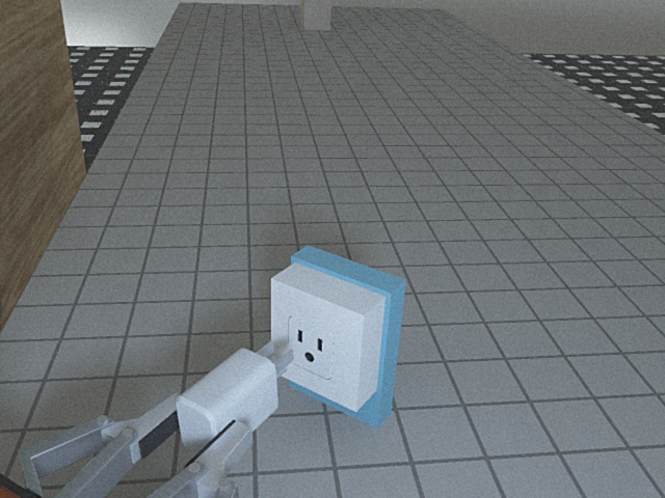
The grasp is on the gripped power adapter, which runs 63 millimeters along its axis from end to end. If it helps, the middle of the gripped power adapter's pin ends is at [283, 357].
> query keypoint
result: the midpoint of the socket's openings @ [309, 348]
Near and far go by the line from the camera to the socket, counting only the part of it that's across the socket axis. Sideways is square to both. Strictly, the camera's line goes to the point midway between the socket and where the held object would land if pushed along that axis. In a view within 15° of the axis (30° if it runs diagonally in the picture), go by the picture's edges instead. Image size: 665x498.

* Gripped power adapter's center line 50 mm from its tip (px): [215, 415]
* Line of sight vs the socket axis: 49°
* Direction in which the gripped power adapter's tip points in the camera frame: [0.56, -0.40, 0.72]
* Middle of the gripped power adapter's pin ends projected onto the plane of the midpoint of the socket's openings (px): [305, 339]
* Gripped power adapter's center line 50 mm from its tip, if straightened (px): [216, 413]
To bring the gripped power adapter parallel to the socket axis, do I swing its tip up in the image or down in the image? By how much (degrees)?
Down, 1°
